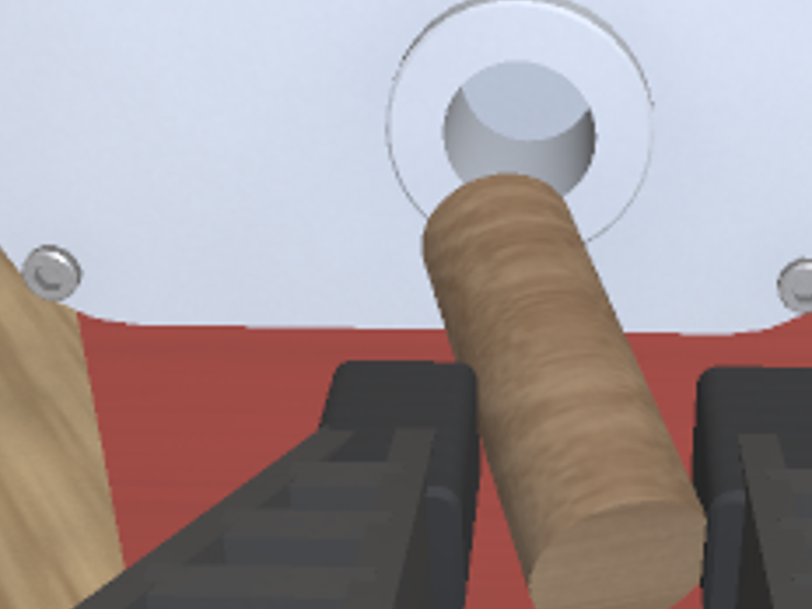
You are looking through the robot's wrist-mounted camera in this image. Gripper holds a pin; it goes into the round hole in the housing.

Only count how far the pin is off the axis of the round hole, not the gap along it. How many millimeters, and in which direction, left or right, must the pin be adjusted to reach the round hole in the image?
0.6 mm, right
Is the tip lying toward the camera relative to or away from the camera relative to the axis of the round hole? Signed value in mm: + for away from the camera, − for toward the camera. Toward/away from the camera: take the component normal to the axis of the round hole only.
6.2
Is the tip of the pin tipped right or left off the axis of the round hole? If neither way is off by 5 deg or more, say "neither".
left
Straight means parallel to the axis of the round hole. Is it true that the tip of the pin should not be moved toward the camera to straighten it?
Yes
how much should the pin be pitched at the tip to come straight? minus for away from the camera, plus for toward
-11°
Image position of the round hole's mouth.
[519, 136]
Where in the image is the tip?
[497, 238]
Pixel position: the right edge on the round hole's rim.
[595, 149]
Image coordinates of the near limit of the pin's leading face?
[511, 173]
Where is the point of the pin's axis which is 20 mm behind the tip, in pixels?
[558, 397]
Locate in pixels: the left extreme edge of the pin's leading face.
[421, 241]
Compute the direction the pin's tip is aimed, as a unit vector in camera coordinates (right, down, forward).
[-0.27, -0.69, 0.67]
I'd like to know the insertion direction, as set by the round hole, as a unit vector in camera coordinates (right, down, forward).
[0.00, -0.52, 0.85]
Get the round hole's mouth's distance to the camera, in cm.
12.9 cm
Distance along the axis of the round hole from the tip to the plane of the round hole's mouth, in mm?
8.0 mm
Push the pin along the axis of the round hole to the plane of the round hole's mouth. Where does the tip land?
[503, 202]
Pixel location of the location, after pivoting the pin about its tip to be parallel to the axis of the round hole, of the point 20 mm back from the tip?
[481, 349]
